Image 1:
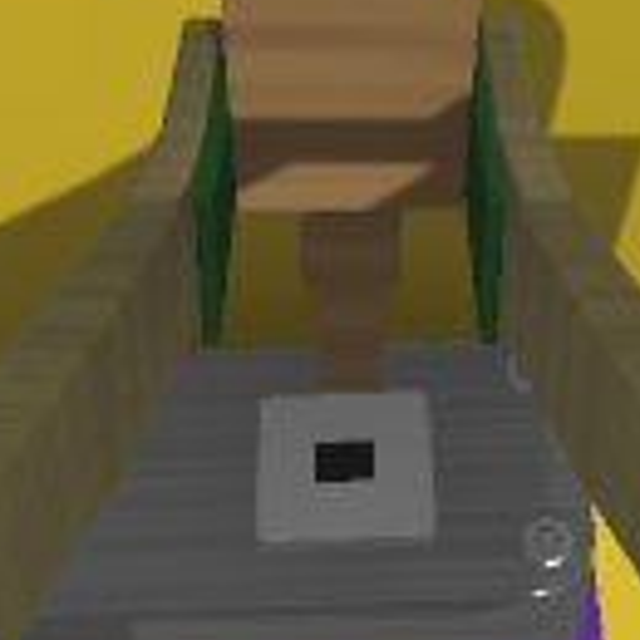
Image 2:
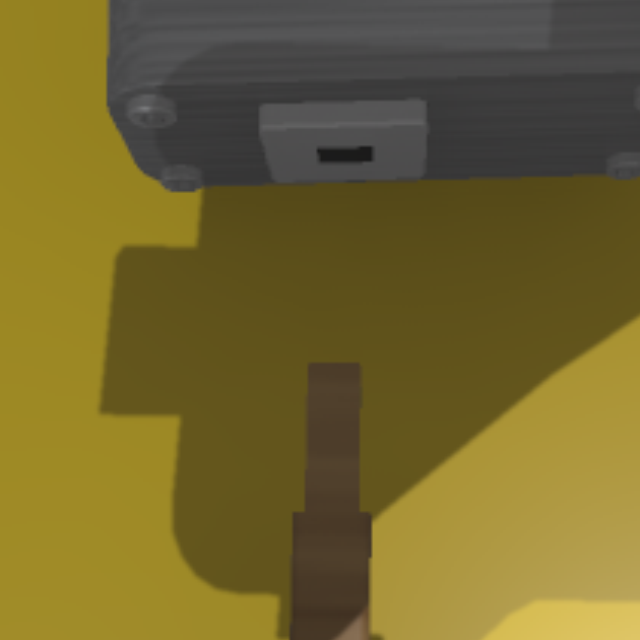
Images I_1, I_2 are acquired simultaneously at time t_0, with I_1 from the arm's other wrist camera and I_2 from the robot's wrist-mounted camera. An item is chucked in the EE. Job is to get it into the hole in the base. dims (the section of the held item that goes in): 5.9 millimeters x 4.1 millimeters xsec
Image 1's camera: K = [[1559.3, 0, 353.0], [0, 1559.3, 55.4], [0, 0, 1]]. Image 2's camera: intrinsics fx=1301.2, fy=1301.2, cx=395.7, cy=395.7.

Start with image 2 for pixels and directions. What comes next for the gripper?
Tilt the item's tail end 2° right, pivoting on its tip. Shift the item 1.9 mm right and 5.1 mm away from the camera. Then slide it straight in.
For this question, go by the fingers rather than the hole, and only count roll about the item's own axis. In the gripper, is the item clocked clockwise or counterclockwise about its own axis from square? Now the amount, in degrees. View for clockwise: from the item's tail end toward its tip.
0°
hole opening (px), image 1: (344, 461)
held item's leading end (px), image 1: (351, 370)
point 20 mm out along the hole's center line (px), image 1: (336, 366)
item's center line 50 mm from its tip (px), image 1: (350, 6)
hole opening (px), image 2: (345, 155)
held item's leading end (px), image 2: (334, 366)
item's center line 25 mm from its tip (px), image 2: (331, 588)
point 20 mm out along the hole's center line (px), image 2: (349, 314)
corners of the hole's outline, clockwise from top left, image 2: (316, 148), (373, 146), (373, 161), (319, 163)
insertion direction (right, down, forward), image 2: [-0.03, -0.98, 0.20]
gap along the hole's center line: 27.5 mm
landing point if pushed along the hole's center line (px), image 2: (329, 138)
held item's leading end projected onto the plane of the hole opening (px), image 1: (360, 503)
